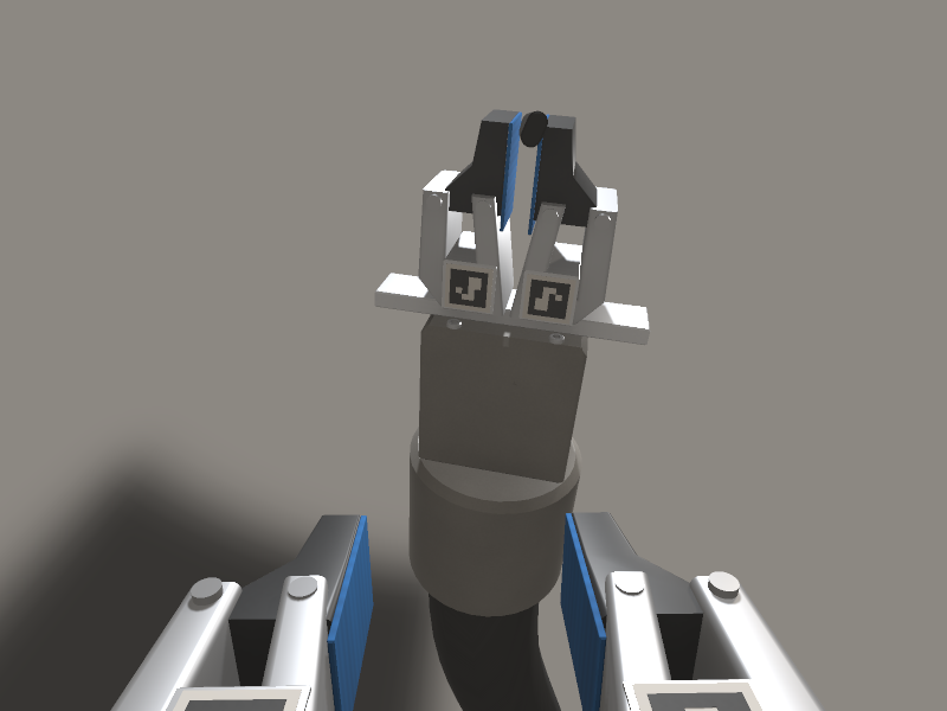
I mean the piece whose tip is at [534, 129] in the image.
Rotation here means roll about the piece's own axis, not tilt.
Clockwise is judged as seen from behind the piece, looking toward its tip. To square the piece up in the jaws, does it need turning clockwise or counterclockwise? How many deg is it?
clockwise, 18°
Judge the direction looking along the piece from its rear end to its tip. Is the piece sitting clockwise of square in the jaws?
no
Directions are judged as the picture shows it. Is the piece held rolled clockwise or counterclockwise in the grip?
clockwise
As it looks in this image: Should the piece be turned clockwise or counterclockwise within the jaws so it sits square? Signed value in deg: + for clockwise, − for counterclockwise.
-18
